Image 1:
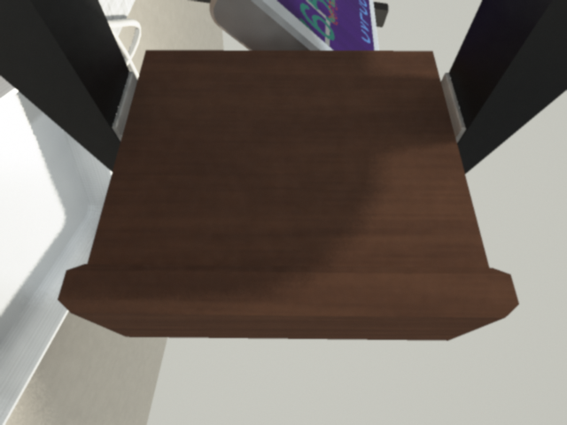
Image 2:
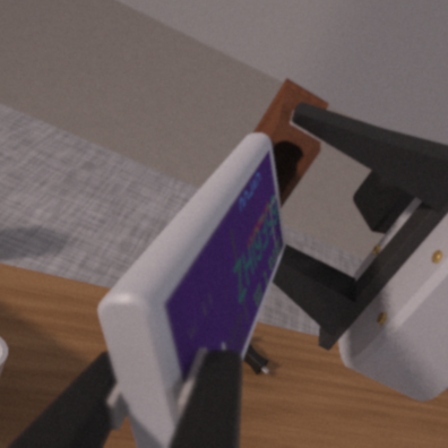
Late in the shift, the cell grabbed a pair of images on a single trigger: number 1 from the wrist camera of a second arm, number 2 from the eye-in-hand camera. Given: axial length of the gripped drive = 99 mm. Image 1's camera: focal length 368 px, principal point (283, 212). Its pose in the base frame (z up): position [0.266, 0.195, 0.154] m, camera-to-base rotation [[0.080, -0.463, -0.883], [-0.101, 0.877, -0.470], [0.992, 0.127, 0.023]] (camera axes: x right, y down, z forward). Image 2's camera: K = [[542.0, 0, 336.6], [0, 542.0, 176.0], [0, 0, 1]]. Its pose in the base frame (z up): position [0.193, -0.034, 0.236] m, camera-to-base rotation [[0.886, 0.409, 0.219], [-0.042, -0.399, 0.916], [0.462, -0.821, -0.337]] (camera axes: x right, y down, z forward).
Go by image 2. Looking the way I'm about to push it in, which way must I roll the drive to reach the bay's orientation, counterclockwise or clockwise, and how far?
Clockwise, 39°.
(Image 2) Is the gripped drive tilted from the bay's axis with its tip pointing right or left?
Right
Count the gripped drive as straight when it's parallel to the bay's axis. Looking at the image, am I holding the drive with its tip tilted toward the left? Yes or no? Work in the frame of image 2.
No
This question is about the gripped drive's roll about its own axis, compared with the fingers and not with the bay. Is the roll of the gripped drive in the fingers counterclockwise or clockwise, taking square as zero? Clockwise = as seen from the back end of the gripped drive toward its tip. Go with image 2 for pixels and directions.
Counterclockwise
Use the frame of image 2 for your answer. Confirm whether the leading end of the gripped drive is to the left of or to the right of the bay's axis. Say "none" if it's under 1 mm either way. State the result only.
Right
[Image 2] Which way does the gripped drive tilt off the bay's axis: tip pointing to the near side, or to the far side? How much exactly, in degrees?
Far side, 7°
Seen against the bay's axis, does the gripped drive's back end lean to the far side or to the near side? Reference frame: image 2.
Near side
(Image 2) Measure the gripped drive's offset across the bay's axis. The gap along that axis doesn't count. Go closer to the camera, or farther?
Farther.
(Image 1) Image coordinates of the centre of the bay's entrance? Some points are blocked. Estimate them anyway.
(288, 86)
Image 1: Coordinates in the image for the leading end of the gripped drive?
(306, 70)
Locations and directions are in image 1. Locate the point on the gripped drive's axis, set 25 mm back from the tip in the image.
(311, 11)
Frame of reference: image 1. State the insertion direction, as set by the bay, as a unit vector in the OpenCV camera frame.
[-0.01, 0.88, -0.47]
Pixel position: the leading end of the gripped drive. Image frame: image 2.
(265, 193)
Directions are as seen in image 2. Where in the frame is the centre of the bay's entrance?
(261, 195)
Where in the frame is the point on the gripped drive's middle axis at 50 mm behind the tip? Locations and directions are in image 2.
(225, 266)
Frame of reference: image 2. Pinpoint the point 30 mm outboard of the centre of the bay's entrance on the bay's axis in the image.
(249, 244)
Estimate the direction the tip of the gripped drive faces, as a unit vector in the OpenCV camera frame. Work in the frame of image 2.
[0.08, -0.34, 0.94]
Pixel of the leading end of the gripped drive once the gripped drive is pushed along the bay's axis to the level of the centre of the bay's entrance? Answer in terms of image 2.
(267, 187)
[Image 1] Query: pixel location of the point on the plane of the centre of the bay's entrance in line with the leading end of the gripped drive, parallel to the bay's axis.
(306, 86)
